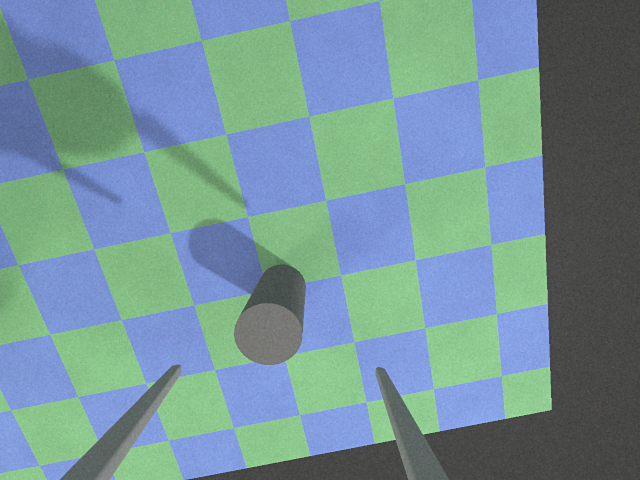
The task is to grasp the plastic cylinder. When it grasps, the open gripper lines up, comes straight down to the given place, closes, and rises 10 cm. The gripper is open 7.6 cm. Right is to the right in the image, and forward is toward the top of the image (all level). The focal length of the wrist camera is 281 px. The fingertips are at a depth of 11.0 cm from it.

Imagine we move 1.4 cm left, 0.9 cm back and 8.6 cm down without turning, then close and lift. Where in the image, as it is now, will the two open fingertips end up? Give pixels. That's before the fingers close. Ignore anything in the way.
(218, 298) and (328, 300)

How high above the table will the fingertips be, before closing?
2.2 cm

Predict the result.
It's held firmly, and lifts cleanly.

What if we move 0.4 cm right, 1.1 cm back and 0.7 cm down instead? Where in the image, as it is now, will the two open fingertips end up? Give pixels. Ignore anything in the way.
(201, 380) and (379, 382)

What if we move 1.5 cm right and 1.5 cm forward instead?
(217, 332) and (415, 335)

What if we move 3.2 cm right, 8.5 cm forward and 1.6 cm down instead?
(261, 146) and (455, 153)

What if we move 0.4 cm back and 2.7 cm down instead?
(207, 338) and (363, 341)
